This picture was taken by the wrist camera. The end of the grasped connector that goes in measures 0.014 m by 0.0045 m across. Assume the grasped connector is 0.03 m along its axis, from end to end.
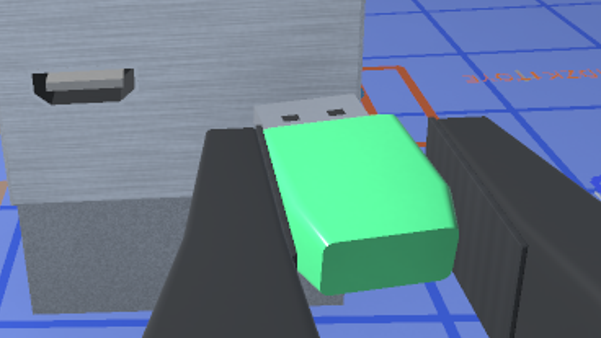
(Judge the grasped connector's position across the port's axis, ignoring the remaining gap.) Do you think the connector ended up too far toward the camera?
No

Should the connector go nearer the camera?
Yes

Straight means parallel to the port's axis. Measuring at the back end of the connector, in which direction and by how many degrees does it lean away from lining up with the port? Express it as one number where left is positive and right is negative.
-8°

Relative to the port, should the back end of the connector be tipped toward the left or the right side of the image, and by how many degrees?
Toward the left side, 8 degrees

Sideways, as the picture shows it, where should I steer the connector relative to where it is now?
Further left

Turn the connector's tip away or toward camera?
away

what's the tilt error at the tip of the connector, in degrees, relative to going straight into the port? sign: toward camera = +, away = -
+9°
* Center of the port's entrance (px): (84, 87)
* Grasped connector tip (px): (302, 112)
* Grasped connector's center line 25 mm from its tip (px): (371, 231)
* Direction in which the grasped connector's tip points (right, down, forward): [-0.11, -0.52, 0.85]
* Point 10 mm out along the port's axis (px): (78, 117)
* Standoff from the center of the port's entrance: 0.32 cm
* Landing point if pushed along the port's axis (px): (298, 102)
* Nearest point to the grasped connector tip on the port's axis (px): (82, 96)
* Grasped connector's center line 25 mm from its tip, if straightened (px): (340, 208)
